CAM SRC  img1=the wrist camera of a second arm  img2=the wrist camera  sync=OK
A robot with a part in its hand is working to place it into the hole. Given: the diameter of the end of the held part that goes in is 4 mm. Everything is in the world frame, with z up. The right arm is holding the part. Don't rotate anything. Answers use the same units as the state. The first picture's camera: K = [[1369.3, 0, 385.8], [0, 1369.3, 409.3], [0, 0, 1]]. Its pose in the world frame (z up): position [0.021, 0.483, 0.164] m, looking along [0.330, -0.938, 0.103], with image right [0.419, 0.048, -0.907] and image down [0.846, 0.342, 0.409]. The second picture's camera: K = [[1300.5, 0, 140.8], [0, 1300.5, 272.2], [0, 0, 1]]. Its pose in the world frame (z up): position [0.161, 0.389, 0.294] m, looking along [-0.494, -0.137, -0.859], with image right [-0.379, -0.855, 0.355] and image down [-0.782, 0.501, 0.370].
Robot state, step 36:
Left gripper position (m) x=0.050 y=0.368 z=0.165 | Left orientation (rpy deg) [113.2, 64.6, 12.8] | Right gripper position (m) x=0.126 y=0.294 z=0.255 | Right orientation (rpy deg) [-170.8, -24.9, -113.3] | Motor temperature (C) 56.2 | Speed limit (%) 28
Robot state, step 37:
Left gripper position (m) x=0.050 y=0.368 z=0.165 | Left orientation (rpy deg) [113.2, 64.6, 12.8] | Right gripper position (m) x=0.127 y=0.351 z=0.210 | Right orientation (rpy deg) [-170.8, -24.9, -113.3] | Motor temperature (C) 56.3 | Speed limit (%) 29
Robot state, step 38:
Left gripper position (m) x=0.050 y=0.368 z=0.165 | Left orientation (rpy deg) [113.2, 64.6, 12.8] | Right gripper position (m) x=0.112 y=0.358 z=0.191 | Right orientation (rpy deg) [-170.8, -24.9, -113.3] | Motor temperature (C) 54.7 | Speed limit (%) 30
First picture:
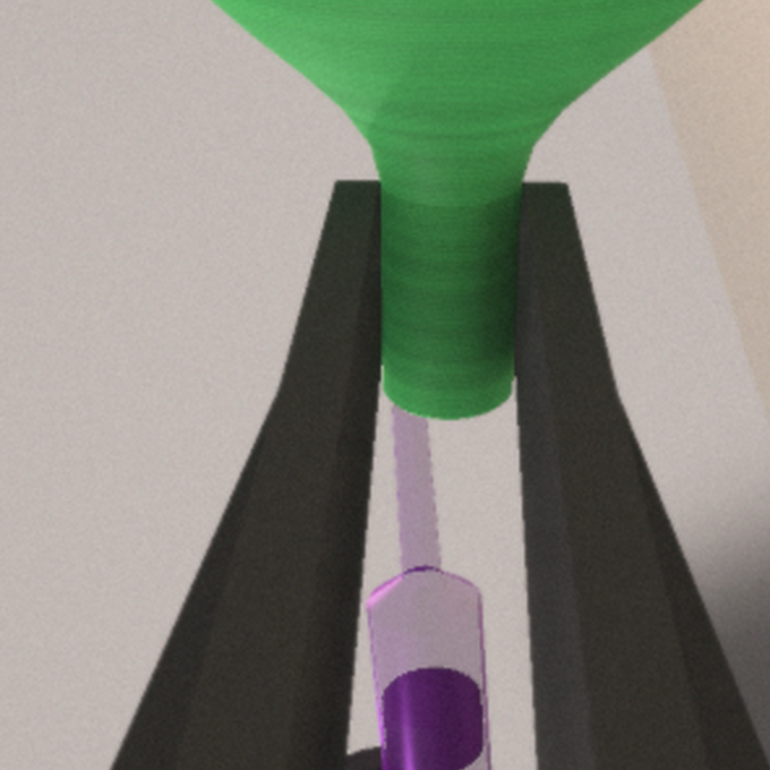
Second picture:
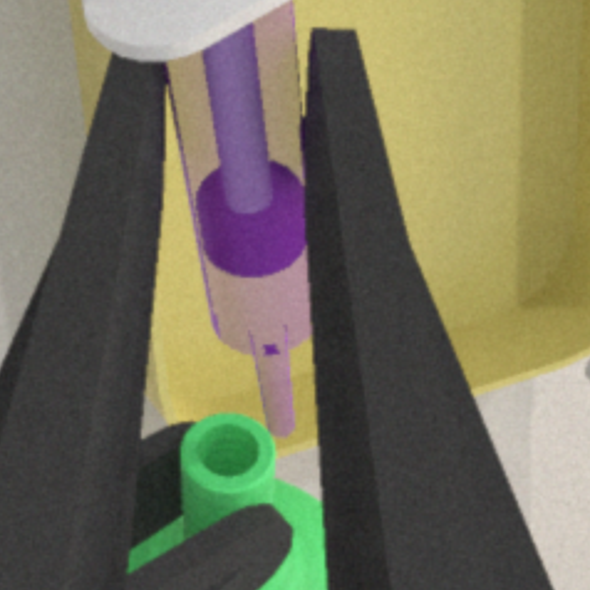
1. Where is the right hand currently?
x=0.112 y=0.358 z=0.191
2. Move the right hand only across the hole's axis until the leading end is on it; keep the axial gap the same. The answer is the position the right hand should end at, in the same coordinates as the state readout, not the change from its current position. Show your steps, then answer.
Now at x=0.112 y=0.358 z=0.191
Move by x=0.002 y=0.005 z=-0.002
x: 0.112 + 0.002 = 0.114
y: 0.358 + 0.005 = 0.363
z: 0.191 - 0.002 = 0.189
So: x=0.114 y=0.363 z=0.189
